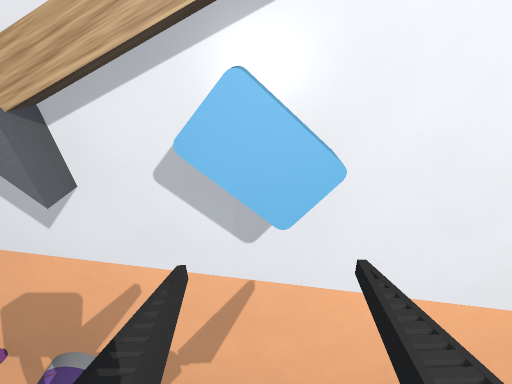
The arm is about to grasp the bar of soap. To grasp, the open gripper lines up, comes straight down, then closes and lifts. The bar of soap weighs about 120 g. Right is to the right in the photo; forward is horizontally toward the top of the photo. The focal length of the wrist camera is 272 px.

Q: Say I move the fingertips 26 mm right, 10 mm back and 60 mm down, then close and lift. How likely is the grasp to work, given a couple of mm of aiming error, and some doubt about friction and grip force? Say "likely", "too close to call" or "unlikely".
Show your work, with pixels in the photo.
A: Open fingertips: (240, 224) and (361, 220)
Their height above the table: 7 mm
Way in: clear.
Between the pads: nothing. They close 3 mm to the side of it.
Answer: unlikely
